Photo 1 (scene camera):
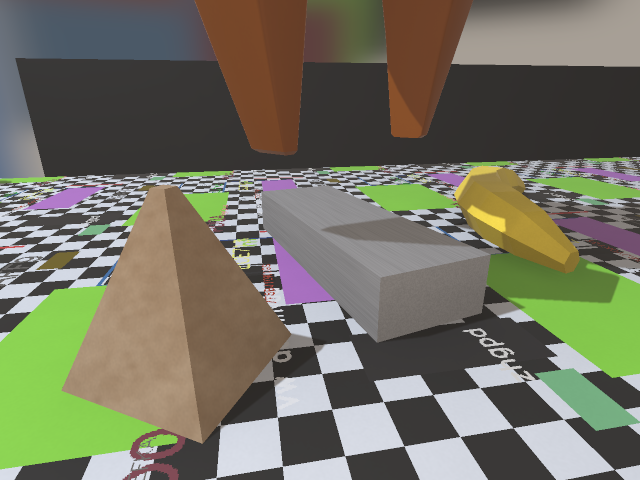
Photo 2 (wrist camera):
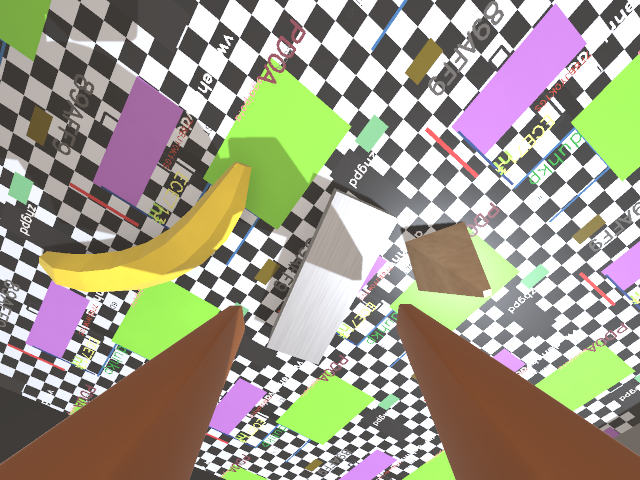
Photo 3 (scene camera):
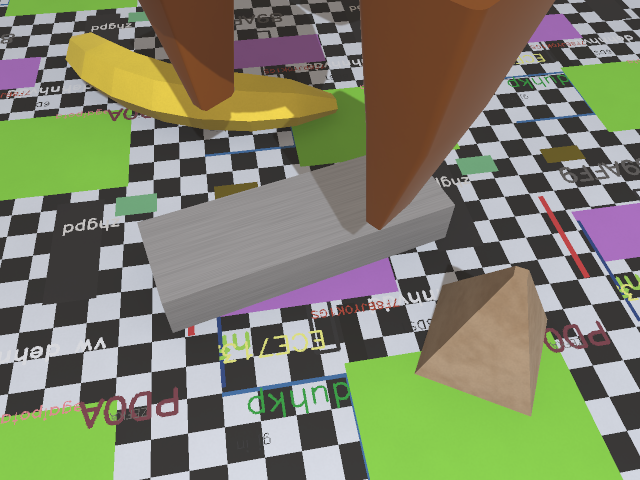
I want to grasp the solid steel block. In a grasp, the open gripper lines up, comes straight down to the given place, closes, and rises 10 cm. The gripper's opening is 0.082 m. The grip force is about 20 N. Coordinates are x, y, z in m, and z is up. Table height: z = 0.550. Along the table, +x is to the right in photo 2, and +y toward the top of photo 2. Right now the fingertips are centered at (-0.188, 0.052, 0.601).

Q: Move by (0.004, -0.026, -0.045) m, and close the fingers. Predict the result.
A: It swings in the fingers, since they grip too far from its center of mass.
